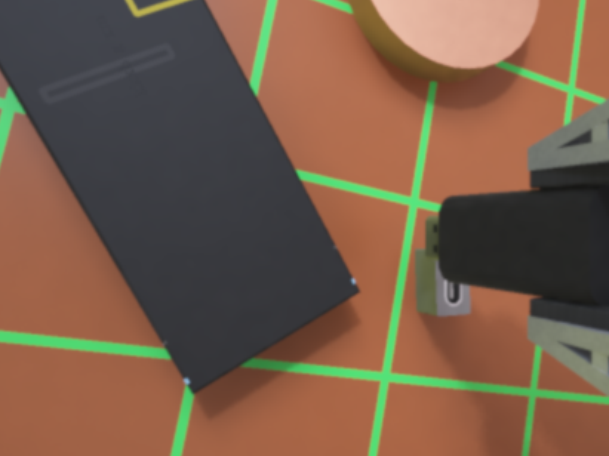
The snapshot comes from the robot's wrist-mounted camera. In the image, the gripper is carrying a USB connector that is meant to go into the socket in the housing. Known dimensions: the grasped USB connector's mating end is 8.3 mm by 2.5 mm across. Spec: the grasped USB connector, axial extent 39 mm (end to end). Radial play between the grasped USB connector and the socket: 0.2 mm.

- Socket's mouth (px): [452, 281]
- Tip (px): [430, 238]
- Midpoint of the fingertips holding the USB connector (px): [545, 242]
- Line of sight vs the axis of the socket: 28 degrees
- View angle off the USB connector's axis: 34 degrees
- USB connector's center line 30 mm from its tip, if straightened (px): [528, 229]
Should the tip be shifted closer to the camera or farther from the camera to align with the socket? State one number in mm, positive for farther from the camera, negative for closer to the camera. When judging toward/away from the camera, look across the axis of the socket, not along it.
6.9
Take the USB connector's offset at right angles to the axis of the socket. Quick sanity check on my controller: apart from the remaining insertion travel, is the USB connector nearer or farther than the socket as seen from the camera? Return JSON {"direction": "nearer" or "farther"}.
{"direction": "nearer"}
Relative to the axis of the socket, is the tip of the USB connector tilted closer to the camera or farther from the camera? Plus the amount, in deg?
Closer, 9 degrees
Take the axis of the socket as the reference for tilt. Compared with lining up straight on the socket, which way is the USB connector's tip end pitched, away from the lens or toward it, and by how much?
Toward the lens, 9°
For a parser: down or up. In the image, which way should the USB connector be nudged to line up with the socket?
down
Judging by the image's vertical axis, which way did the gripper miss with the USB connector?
Up
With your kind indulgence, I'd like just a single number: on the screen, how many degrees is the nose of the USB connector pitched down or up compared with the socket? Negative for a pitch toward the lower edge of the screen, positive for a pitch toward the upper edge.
+3°
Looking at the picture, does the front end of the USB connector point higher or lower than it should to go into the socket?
higher
